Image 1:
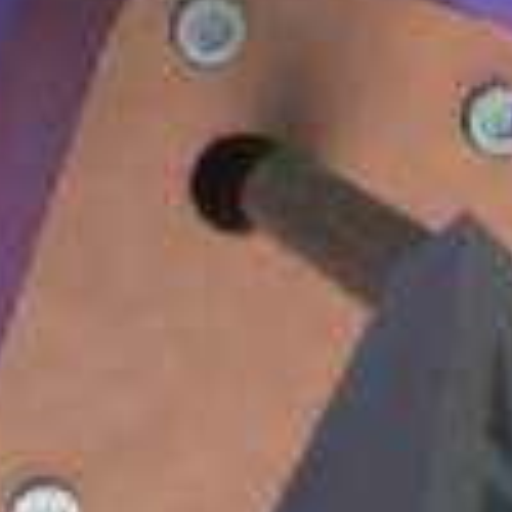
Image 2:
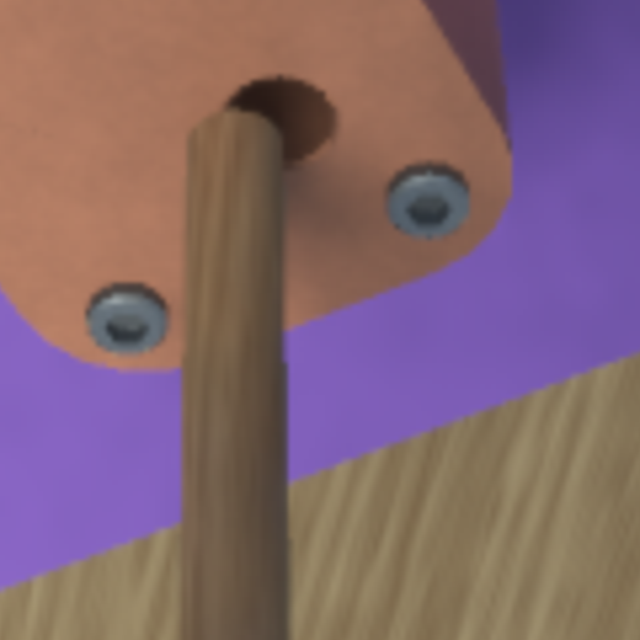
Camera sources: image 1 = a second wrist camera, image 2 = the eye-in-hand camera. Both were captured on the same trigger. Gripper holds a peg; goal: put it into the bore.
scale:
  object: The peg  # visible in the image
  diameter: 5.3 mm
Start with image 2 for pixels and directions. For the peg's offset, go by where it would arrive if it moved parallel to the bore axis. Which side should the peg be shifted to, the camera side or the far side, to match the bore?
The camera side, 1.4 mm.
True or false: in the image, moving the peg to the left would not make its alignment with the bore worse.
False
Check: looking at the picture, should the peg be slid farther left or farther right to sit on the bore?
Farther right
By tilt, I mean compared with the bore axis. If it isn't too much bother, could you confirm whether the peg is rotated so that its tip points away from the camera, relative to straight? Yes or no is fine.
No
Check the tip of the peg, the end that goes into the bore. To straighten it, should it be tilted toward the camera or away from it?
Away from it
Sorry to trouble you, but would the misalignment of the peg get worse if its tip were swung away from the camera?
No
